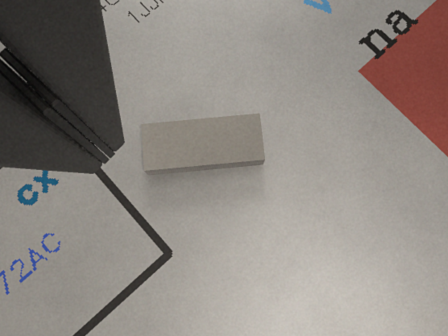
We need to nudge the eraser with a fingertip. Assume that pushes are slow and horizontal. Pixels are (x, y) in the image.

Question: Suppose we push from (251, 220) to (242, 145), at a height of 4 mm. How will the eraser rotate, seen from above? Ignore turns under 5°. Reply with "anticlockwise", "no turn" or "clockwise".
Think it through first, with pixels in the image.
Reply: In the image, it goes mostly up.
The center of mass is at (203, 144).
The push's line passes right of the center of mass.
Pushing up, right of the center of mass, turns it counterclockwise.
Answer: anticlockwise
